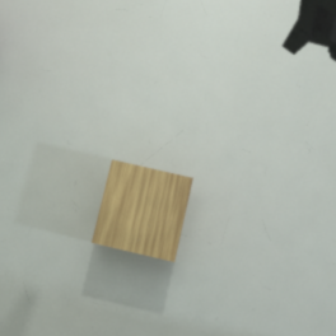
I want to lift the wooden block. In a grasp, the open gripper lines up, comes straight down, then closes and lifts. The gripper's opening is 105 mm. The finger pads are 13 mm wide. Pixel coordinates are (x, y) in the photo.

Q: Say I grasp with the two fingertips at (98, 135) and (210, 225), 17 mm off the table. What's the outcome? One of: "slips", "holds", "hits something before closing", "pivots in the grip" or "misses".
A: slips
